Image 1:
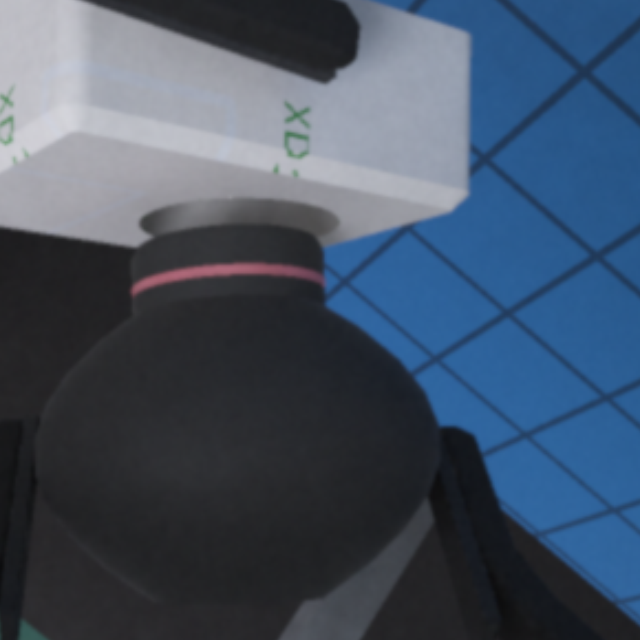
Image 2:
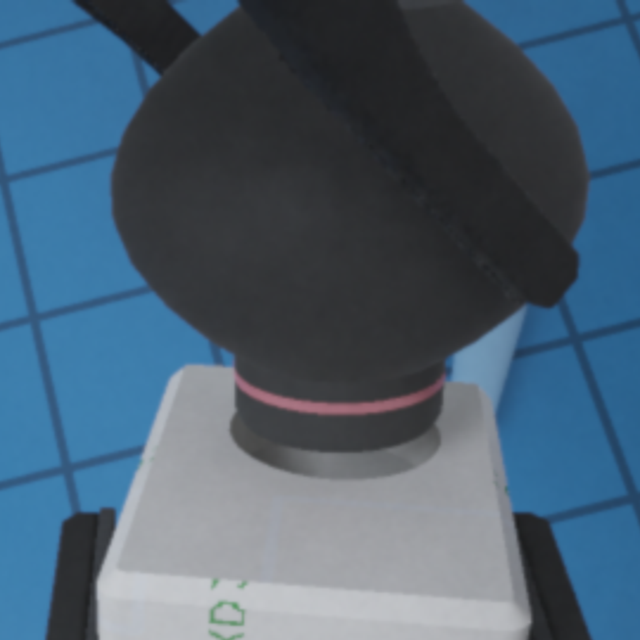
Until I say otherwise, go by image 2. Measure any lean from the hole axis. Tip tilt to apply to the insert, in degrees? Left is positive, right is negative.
+3°

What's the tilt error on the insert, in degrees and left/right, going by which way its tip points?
3° right

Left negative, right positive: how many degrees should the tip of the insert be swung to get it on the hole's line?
-3°

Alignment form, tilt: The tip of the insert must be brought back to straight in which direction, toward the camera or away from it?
The tip must be brought back 2° away from the camera.

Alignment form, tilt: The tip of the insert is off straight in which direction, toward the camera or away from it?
The tip is off straight by 2° toward the camera.

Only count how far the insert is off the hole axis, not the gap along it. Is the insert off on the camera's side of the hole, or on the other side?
the camera's side

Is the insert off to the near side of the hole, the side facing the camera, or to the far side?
near
